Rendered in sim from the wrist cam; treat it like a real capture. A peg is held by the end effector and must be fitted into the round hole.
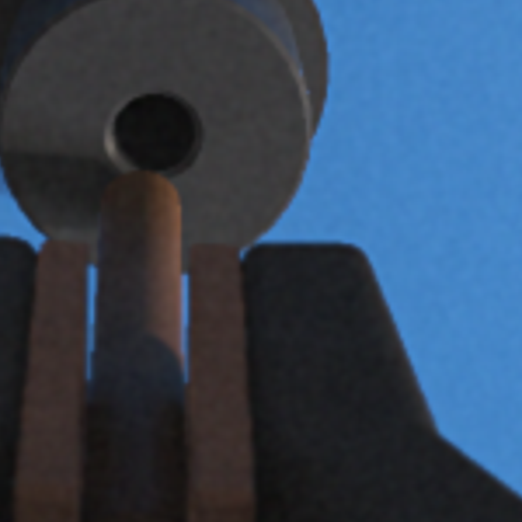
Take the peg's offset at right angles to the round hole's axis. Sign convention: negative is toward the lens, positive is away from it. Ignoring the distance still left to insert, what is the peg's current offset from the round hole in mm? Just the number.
4.1

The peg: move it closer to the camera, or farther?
Closer

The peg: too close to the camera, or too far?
Too far

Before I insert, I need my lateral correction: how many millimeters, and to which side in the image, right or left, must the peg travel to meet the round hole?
1.0 mm, right

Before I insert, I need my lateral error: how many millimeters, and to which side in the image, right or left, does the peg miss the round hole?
1.0 mm, left
